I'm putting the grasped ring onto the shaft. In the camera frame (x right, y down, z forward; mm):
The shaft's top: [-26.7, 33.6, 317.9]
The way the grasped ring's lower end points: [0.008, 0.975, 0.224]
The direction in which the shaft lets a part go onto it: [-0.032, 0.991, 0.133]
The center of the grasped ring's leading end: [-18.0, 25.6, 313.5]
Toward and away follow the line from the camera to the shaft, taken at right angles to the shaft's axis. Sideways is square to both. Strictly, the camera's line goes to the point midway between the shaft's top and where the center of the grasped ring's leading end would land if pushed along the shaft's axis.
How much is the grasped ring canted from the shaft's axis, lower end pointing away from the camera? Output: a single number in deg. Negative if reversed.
5
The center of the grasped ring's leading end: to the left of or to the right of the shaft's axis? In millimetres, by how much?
Right, 8 mm
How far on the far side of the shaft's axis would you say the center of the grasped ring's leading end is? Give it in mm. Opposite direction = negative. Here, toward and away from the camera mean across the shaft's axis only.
-4
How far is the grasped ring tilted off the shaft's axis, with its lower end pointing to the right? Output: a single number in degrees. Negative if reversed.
3
